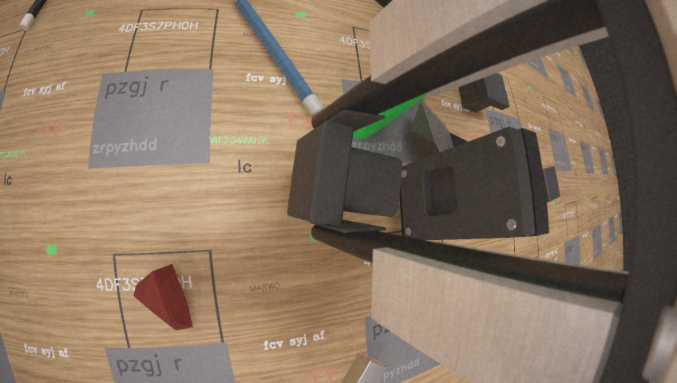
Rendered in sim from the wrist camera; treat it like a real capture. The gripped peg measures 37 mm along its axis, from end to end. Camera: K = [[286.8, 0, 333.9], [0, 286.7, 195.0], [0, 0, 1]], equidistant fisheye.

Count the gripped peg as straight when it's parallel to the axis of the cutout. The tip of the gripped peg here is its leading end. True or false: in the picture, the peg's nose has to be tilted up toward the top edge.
True
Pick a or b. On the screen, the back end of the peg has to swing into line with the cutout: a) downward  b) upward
a
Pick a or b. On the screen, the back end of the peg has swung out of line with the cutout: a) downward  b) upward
b
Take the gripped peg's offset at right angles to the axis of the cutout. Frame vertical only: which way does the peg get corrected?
Toward the bottom
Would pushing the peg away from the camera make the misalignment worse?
No
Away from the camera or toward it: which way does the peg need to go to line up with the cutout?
away
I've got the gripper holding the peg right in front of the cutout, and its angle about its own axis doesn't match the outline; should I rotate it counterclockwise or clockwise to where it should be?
Rotate it 8° counterclockwise.
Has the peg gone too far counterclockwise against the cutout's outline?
No
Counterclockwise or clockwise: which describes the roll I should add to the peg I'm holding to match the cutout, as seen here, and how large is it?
Counterclockwise, 8°.
